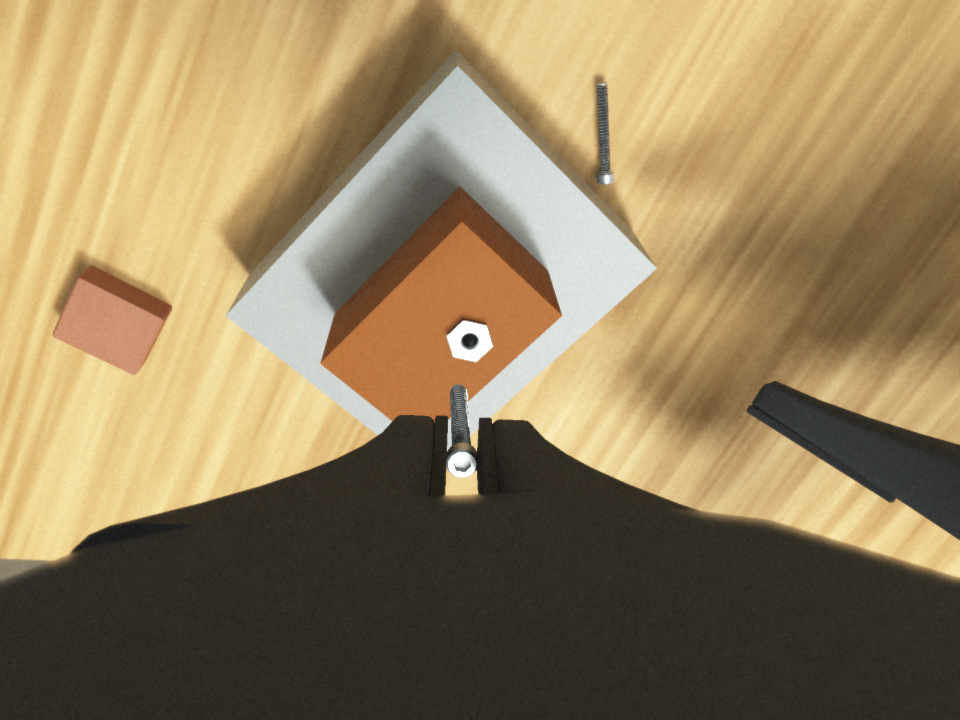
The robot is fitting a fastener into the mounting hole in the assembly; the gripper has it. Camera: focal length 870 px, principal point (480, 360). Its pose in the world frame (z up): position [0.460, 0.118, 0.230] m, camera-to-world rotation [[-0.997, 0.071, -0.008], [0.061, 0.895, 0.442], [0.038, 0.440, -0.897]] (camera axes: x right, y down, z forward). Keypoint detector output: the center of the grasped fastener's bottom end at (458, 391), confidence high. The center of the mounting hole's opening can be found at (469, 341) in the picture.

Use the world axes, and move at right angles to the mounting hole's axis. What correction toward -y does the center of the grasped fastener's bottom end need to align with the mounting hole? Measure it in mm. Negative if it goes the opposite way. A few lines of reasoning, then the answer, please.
Move to the right ≈ 2.7 mm, along [-1.00, 0.02, 0.00]
Move further from the camera ≈ 9.4 mm, along [0.02, 1.00, 0.00]
y: 2.7 × 0.02 + 9.4 × 1.0 = 9.5 mm
Answer: -9.5

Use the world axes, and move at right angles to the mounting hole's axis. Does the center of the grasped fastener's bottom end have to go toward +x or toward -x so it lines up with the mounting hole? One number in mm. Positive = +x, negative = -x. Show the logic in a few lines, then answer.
Move to the right ≈ 2.7 mm, along [-1.00, 0.02, 0.00]
Move further from the camera ≈ 9.4 mm, along [0.02, 1.00, 0.00]
x: 2.7 × -1.0 + 9.4 × 0.02 = -2.5 mm
Answer: -2.5

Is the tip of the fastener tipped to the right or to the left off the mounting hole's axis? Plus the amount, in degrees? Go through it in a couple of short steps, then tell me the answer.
Tip at (458, 391)
20 mm back along its center line: (461, 446)
If it were straight, that would be at (460, 454)
The difference has a component of 1.2 px to the right
At about 6.65 px/mm, that's 1.2 / 6.65 = 0.2 mm
Its rear end leans asin(0.2 / 20) = 1° that way, so its tip points to the left
Answer: 1° left

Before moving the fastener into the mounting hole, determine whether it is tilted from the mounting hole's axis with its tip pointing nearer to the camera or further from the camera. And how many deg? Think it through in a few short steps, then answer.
If it were straight, the fastener would be seen about 28° from end-on
It's seen about 24° from end-on
Its rear end leans 28 - 24 = 4° nearer to the camera, so its tip points further from the camera
Answer: 4° further

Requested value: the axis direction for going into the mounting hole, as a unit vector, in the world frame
[0.00, 0.00, -1.00]

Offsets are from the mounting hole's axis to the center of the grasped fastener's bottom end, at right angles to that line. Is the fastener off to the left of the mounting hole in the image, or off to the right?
It's off to the left.

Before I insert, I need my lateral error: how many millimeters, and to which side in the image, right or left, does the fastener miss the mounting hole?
2.7 mm, left

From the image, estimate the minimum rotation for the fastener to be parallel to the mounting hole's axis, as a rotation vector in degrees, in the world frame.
[-4, 1, 0]

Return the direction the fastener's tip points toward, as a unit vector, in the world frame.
[0.01, 0.07, -1.00]

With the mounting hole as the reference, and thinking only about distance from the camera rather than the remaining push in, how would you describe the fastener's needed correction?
Further from the camera

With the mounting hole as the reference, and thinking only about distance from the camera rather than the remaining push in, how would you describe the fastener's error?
Closer to the camera than the target

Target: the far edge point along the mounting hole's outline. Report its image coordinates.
(470, 348)

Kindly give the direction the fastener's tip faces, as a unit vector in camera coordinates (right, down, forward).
[-0.04, -0.38, 0.93]

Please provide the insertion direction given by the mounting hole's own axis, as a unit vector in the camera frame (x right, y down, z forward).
[-0.04, -0.44, 0.90]

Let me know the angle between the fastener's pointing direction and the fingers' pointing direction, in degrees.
8

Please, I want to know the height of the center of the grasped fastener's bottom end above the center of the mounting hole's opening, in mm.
40.2

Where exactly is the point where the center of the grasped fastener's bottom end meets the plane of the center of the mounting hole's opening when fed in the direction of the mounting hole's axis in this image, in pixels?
(455, 302)
